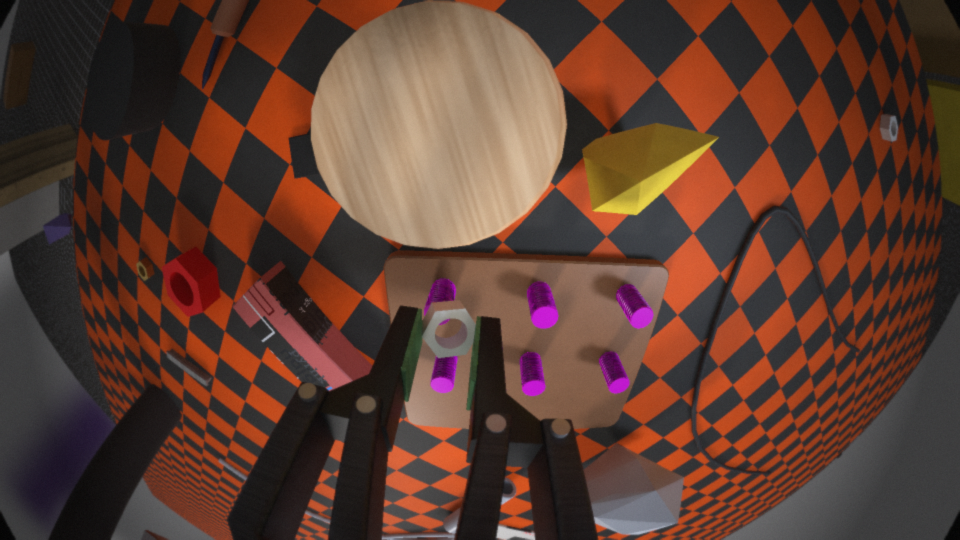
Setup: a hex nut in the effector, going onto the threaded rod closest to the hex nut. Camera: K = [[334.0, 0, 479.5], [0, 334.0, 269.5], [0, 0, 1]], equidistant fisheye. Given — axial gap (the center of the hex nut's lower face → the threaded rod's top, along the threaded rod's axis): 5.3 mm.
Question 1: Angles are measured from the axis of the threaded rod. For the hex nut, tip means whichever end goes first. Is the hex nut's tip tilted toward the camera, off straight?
No.
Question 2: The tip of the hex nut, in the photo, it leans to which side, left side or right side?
left
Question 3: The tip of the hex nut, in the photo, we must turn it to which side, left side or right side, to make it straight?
right
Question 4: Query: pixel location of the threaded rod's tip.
(437, 314)
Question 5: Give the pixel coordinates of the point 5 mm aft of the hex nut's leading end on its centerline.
(449, 329)
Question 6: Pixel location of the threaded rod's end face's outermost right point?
(450, 317)
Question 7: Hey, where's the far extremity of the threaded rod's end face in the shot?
(434, 325)
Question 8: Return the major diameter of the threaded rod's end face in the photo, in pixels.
27 px
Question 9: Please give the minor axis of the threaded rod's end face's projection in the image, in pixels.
22 px
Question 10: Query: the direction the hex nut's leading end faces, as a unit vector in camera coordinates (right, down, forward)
[-0.27, -0.23, 0.94]
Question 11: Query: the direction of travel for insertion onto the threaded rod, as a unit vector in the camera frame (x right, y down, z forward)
[0.04, -0.43, 0.90]
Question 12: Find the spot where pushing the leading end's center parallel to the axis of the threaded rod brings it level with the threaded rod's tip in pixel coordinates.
(448, 315)
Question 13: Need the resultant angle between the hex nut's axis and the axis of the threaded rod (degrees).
21°
